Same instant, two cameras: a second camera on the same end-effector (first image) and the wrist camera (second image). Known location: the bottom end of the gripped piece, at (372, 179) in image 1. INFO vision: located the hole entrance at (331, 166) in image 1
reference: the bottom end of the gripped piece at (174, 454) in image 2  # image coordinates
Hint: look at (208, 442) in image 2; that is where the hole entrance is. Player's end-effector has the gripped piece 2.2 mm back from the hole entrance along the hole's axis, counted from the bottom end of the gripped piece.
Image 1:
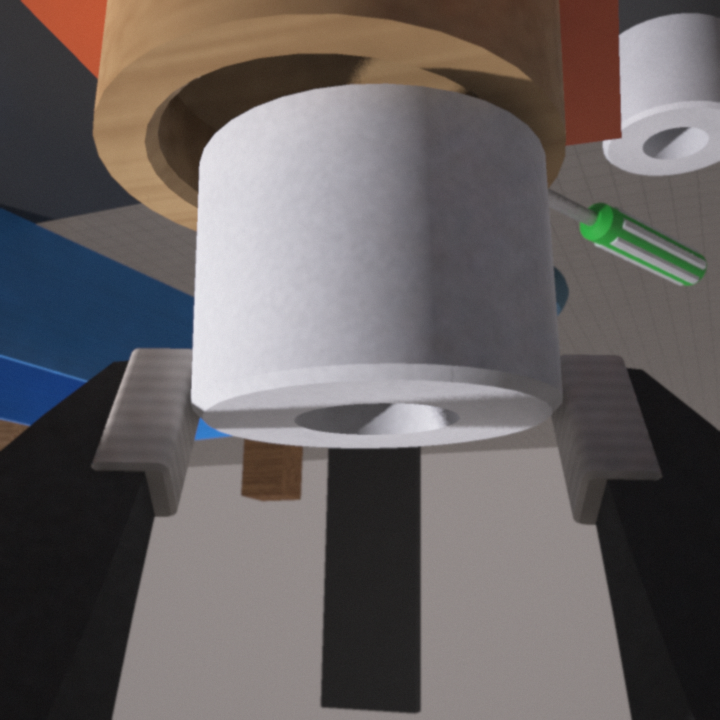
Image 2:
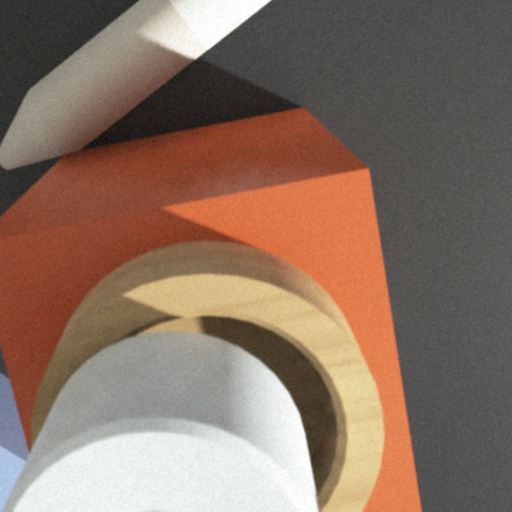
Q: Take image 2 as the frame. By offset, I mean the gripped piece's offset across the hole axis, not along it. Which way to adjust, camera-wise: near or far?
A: Near.
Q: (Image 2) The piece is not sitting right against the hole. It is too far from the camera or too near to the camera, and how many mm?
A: Too far from the camera, by 1 mm.
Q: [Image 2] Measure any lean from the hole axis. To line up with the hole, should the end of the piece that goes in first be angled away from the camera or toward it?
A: toward
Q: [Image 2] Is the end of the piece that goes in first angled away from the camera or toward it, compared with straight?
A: away
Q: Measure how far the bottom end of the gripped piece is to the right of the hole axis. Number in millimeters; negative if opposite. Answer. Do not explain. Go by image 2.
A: -5
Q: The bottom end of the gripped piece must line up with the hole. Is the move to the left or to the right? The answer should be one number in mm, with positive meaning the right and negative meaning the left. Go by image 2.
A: 5
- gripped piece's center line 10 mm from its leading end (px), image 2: (169, 493)
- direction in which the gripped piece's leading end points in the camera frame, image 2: [0.02, -0.18, 0.98]
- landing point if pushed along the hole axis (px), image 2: (175, 446)
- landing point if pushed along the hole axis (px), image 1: (372, 161)
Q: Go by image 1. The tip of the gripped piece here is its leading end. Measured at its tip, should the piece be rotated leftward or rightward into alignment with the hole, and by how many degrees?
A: Rightward, 2°
